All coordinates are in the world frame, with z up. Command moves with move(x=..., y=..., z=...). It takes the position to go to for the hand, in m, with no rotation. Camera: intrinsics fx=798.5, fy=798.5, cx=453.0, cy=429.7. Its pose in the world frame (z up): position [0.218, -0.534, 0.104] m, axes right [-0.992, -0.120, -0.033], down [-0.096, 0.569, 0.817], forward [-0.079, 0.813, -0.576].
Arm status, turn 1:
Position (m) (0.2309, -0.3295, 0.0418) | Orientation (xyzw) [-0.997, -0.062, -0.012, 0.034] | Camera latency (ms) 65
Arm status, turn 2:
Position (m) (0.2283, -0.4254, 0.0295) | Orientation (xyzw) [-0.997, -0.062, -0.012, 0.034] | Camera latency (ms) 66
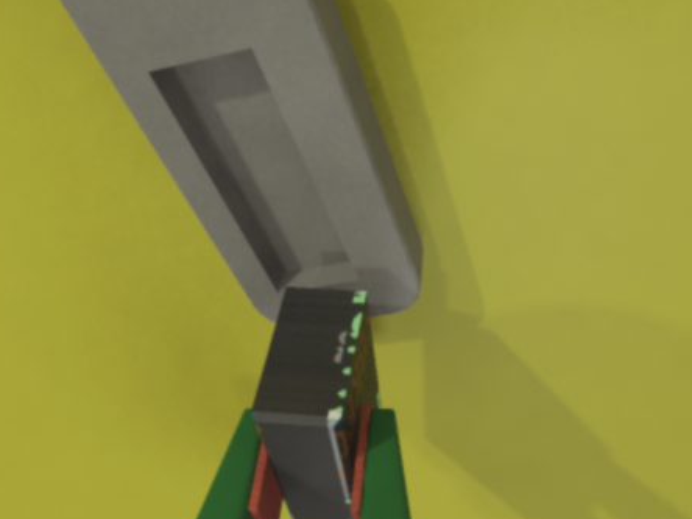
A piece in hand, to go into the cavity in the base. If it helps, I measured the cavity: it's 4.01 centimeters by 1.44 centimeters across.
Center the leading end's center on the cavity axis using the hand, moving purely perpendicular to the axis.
move(x=0.2401, y=-0.4563, z=0.0295)
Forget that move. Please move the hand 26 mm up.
move(x=0.2283, y=-0.4254, z=0.0555)
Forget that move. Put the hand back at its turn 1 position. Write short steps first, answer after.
Now at (0.2283, -0.4254, 0.0295)
Move by (0.0026, 0.0959, 0.0123)
x: 0.2283 + 0.0026 = 0.2309
y: -0.4254 + 0.0959 = -0.3295
z: 0.0295 + 0.0123 = 0.0418
So: move(x=0.2309, y=-0.3295, z=0.0418)
